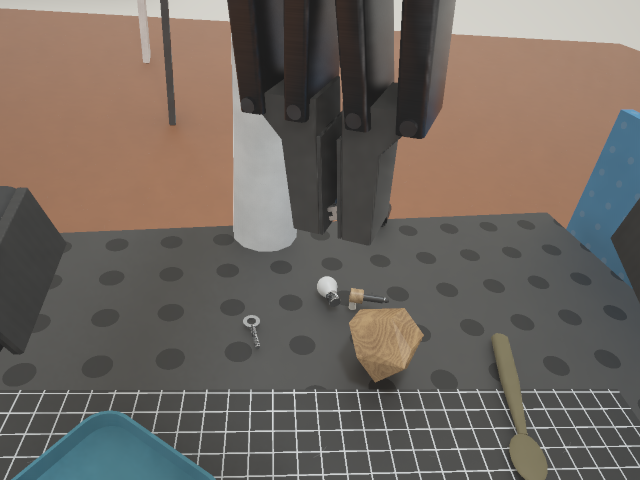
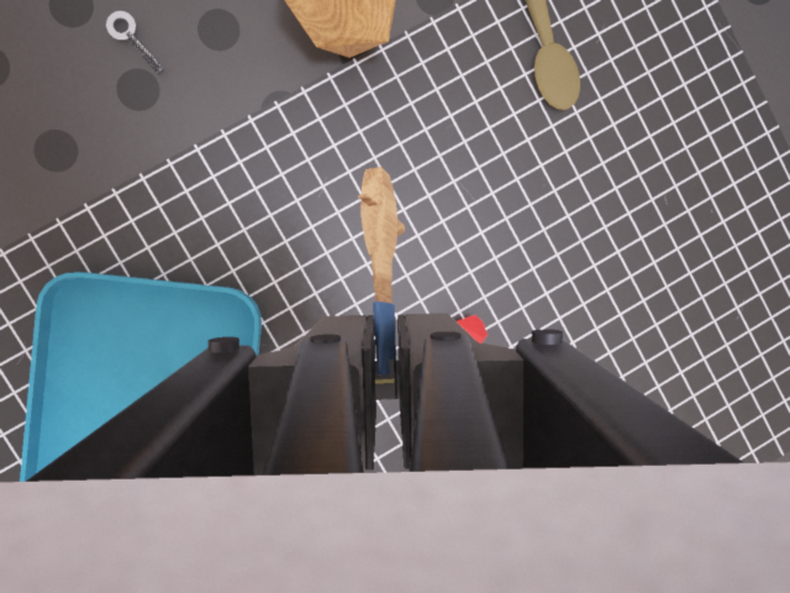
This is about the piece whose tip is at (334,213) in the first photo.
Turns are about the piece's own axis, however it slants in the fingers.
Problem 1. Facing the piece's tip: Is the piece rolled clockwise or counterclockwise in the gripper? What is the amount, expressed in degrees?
counterclockwise, 19°
